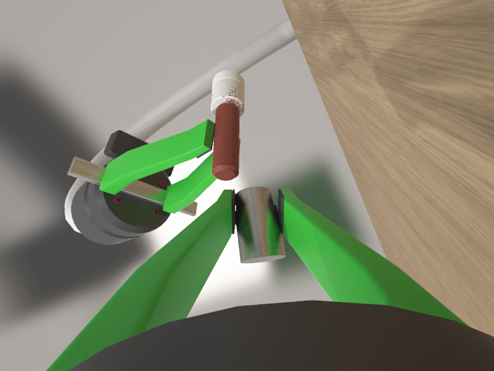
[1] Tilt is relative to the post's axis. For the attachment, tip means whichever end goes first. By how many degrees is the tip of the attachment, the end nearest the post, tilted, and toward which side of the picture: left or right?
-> 7.4° to the left
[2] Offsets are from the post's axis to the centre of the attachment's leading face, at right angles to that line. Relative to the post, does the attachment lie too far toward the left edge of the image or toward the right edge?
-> It lies too far toward the right edge.
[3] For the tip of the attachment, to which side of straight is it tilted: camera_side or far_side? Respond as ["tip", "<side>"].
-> ["tip", "camera_side"]
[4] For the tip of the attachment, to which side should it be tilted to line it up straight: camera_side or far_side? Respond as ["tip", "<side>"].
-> ["tip", "far_side"]
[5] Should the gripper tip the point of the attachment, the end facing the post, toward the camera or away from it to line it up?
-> Away from it
